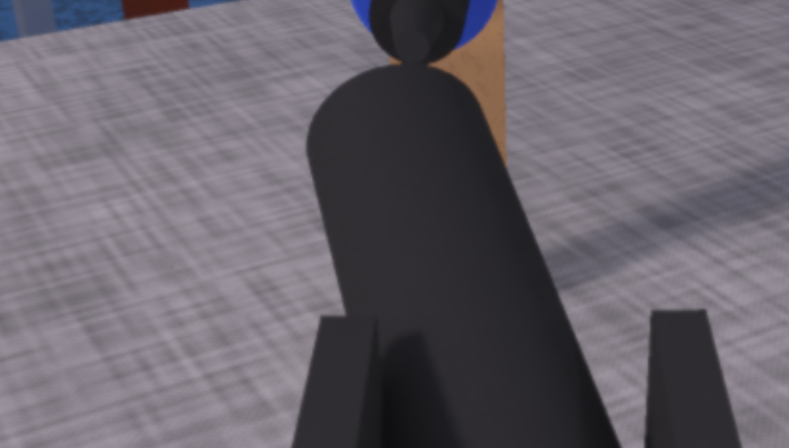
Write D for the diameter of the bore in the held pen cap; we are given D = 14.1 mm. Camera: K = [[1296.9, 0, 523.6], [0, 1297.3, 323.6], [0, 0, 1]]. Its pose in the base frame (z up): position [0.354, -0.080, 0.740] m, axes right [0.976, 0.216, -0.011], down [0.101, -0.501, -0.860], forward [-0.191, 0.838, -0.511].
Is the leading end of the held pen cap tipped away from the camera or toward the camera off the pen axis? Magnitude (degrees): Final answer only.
toward, 11 degrees

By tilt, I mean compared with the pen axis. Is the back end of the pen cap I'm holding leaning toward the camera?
No.

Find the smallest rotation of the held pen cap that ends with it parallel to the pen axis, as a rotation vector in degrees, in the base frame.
[-14, -3, -14]

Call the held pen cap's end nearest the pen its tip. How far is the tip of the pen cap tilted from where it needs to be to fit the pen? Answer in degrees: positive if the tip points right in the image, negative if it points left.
-17°

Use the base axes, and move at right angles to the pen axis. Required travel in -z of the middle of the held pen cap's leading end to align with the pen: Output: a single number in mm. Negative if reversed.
-0.4

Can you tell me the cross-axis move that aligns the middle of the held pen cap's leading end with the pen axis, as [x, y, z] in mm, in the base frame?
[0.0, 0.0, 0.4]

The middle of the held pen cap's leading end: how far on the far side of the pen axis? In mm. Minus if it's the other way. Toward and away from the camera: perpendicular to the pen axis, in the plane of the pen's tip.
0.4

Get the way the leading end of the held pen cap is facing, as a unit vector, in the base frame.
[-0.45, 0.86, 0.25]

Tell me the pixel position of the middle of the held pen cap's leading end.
[396, 138]

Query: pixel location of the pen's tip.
[411, 46]

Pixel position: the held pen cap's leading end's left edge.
[306, 137]

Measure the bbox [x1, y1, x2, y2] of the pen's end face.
[394, 30, 428, 62]

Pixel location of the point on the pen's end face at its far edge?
[409, 62]

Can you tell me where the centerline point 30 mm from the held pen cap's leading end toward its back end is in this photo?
[469, 362]

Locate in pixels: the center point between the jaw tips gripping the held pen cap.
[515, 432]

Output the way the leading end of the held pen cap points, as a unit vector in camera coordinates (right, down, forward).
[-0.26, -0.69, 0.68]

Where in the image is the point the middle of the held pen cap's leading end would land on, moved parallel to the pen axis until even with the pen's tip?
[412, 50]
